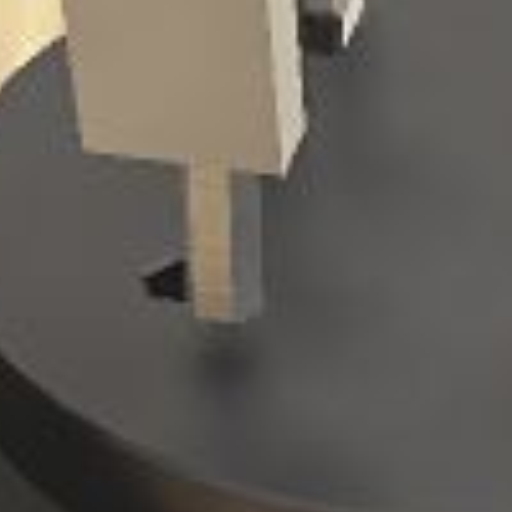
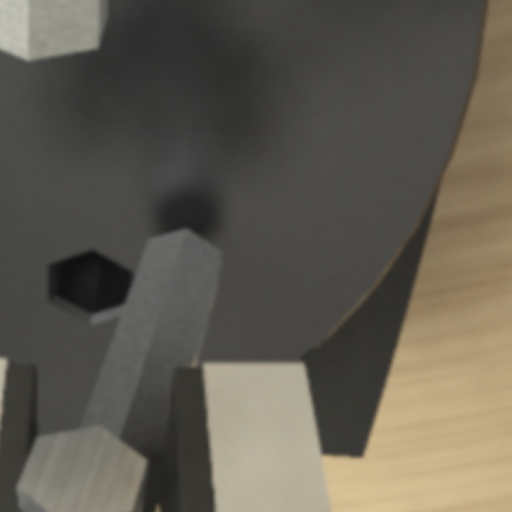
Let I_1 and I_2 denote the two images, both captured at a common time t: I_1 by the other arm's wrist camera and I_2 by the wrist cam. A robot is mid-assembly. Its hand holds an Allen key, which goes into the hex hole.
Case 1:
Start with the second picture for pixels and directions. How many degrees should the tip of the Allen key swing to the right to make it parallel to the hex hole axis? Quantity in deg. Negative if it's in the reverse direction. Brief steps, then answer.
Tip at [184, 258]
20 mm back along its center line: [134, 419]
If it were straight, that would be at [167, 423]
The difference has a component of 32.8 px to the left
At about 13.01 px/mm, that's 32.8 / 13.01 = 2.5 mm
Its rear end leans asin(2.5 / 20) = 7° that way, so its tip points to the right
=> -7

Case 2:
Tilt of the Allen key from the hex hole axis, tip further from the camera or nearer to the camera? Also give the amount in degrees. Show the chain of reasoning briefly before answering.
If it were straight, the Allen key would be seen about 40° from end-on
It's seen about 41° from end-on
Its rear end leans 41 - 40 = 1° further from the camera, so its tip points nearer to the camera
=> 1 degree nearer

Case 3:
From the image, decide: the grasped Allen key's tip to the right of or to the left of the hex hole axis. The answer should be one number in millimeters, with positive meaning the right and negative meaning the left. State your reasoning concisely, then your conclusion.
Tip at [184, 258], hex hole at [91, 288]
Gap along the axis ≈ 3.1 mm
Pushed straight in, it lands at [186, 238]
Its miss has a component of 86.2 px to the right
Scale that way ≈ 10.39 px/mm
Offset = 86.2 / 10.39 = 8.3 mm
=> 8.3

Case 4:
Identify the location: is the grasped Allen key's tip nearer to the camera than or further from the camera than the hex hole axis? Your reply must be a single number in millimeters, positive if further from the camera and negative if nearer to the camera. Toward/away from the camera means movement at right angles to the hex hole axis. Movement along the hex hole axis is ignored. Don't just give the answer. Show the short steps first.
The second picture: tip at [184, 258], hex hole at [91, 288]
The first picture: tip at [225, 309], hex hole at [184, 276]
Let g be the gap along the axis, d the offset away from the second picture's camera, and s the offset to the right in the second picture
s ≈ 8.3 mm
In the second picture it looks -4.3 mm out along the axis: 0.67 g + 0.74 d - 0.04 s = -4.3
In the first picture it looks 3.7 mm across the axis (right is positive): -0.9 d - 0.44 s = 3.7
Solving: g = 3.1 mm, d = -8.2 mm
=> -8.2
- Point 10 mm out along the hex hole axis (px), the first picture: [177, 194]
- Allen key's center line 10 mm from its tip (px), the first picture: [221, 216]
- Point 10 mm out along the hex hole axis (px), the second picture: [76, 359]
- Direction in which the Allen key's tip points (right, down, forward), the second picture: [0.26, -0.50, 0.83]
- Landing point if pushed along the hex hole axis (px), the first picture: [226, 334]

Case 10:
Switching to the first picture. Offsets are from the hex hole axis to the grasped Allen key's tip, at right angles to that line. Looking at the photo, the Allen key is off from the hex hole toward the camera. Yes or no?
Yes

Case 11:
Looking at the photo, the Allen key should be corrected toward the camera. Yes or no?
No
